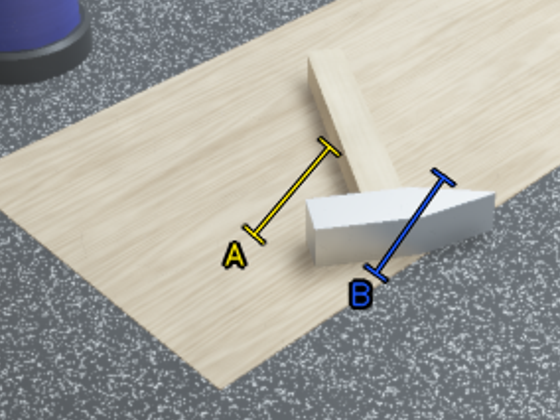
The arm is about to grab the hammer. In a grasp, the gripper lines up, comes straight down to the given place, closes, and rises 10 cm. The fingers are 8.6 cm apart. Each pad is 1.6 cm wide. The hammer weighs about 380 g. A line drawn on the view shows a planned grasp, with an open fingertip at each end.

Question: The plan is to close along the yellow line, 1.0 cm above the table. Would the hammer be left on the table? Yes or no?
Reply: Yes
